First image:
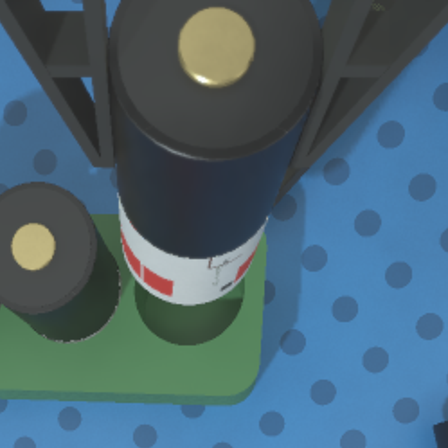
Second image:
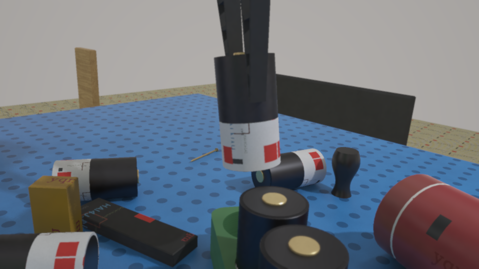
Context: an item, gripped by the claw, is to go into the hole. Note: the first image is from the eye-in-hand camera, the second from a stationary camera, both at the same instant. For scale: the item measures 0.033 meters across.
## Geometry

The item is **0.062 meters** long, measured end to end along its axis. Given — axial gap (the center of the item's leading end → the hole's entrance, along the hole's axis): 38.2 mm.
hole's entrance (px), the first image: (188, 289)
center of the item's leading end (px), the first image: (188, 238)
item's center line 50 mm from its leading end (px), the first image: (208, 100)
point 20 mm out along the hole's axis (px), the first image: (184, 267)
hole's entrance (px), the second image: (250, 224)
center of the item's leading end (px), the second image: (251, 163)
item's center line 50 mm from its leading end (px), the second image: (245, 75)
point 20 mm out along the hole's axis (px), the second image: (252, 194)
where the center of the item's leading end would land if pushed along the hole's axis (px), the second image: (247, 222)
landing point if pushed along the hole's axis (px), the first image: (197, 284)
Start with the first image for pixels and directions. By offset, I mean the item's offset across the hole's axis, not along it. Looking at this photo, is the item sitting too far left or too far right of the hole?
It's sitting too far right.
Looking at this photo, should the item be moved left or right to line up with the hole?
It should be moved left.
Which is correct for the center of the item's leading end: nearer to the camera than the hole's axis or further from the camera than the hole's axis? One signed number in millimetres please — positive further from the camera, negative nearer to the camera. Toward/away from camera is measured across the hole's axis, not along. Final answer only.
+0.6
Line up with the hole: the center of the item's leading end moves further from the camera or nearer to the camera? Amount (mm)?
nearer, 0.6 mm
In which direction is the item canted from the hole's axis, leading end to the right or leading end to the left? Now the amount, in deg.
left, 8 deg
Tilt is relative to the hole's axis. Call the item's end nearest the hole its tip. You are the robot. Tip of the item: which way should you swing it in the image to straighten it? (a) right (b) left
a
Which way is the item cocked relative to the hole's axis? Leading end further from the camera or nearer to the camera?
nearer
